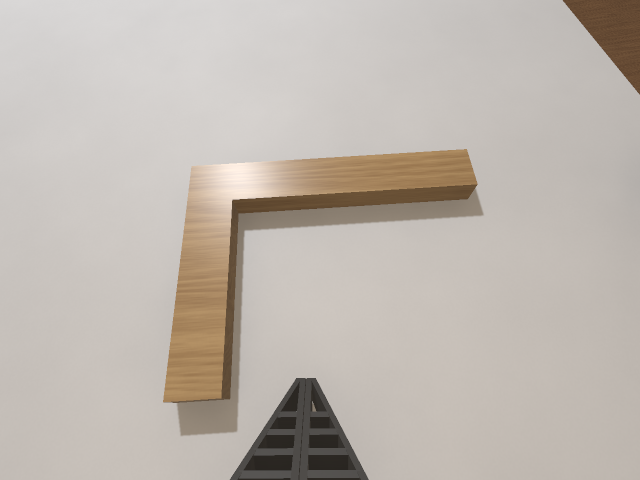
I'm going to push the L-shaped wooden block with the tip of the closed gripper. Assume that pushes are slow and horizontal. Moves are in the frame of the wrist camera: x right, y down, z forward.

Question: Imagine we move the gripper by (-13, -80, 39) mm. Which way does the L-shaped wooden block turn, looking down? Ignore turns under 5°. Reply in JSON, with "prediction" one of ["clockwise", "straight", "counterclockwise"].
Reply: {"prediction": "straight"}
